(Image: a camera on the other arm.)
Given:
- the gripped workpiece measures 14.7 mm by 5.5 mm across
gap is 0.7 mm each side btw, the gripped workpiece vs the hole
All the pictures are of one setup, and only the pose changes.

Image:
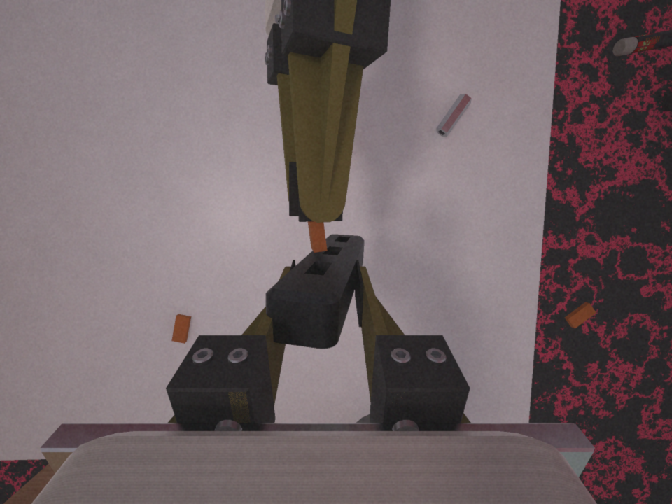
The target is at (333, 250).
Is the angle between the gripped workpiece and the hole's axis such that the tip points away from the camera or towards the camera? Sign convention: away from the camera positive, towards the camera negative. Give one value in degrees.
-5
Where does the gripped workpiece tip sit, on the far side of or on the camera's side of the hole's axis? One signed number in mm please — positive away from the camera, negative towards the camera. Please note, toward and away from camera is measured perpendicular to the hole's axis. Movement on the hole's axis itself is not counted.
-6
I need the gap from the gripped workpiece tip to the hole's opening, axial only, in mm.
2 mm

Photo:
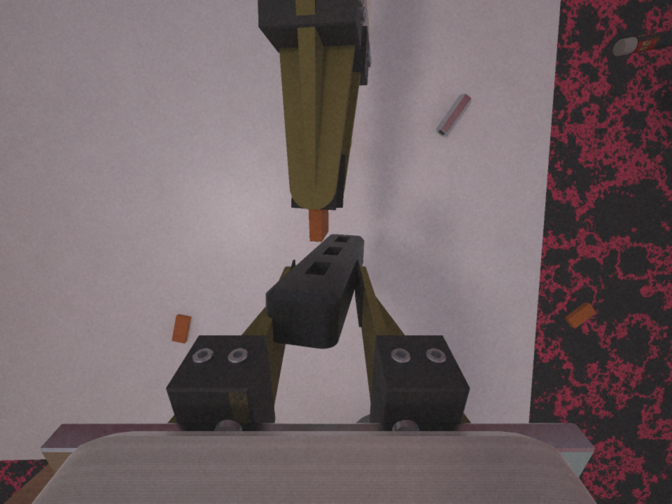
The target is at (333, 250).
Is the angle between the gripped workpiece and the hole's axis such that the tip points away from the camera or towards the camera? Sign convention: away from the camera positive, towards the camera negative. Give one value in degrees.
+8
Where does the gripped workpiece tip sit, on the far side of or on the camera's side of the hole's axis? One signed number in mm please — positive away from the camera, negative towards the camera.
+1
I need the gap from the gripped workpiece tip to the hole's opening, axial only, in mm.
6 mm

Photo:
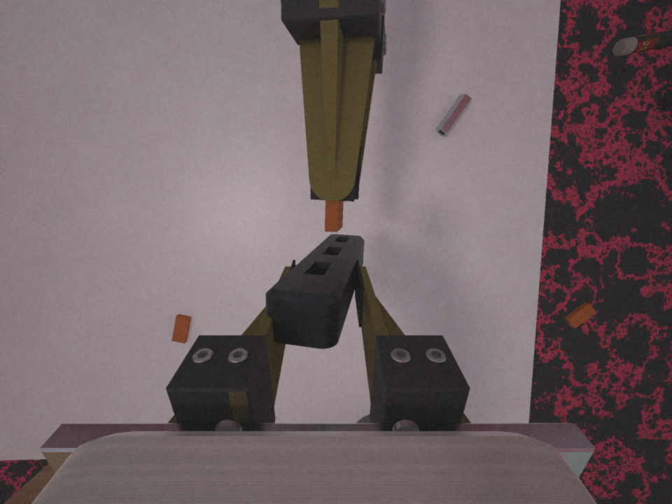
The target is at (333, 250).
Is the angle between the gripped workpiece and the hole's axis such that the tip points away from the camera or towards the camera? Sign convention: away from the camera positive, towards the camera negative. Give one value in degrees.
0
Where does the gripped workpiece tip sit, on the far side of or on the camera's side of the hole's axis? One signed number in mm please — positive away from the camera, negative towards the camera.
0
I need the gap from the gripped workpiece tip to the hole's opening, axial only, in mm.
10 mm

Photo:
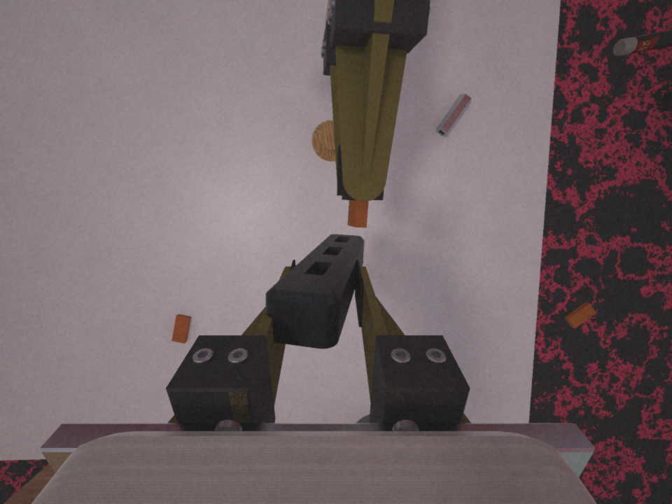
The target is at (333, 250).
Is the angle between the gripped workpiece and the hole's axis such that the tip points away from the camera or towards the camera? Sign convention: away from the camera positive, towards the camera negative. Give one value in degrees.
-6
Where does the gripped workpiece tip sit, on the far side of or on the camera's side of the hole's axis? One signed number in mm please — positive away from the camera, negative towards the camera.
+8
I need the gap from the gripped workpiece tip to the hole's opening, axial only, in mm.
10 mm

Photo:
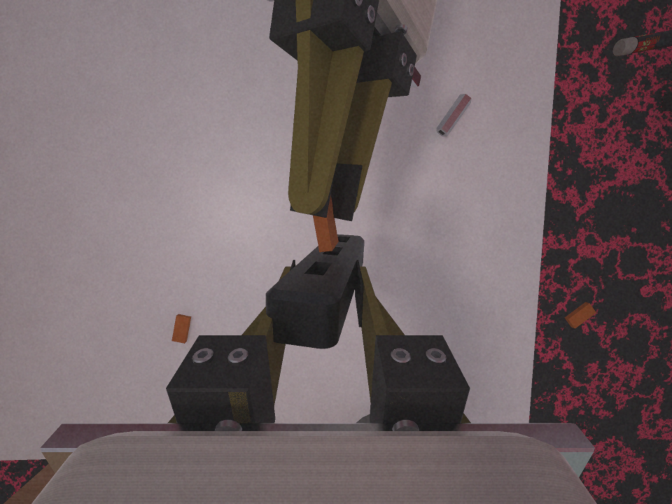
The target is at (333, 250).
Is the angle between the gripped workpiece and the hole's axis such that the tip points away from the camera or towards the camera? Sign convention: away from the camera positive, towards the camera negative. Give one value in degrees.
+1
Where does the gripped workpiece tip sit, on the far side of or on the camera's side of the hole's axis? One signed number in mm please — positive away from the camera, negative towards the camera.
-7
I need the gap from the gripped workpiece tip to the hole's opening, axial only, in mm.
3 mm

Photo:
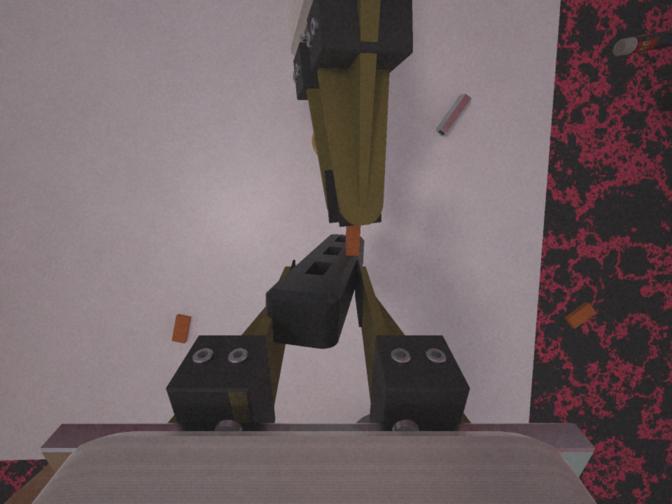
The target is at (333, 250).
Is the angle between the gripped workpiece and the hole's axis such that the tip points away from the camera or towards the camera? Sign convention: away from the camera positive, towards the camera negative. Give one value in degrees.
0
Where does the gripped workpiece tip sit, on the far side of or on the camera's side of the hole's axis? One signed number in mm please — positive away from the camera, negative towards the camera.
-1
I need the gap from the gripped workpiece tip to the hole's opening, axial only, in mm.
0 mm

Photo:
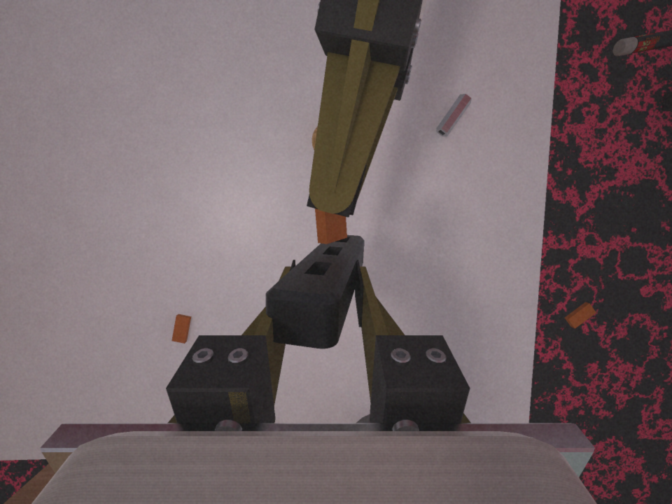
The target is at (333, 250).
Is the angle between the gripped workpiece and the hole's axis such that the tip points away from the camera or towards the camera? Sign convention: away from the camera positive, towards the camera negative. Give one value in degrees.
0
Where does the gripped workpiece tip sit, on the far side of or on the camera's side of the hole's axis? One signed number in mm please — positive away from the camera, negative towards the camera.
0
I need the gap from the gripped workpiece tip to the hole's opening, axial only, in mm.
5 mm
